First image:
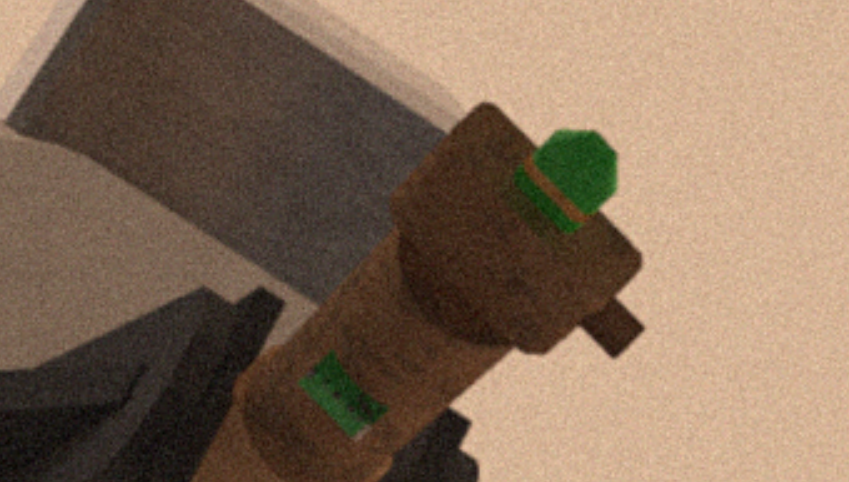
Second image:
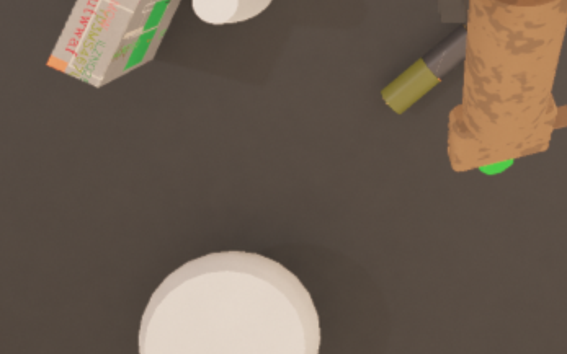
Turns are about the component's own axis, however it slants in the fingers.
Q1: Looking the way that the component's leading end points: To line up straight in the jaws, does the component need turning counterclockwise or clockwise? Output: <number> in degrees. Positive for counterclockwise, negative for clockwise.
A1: -17.0
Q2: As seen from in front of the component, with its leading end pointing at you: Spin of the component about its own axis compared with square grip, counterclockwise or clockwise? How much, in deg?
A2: 17.0° clockwise
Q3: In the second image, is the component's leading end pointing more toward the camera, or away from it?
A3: Away
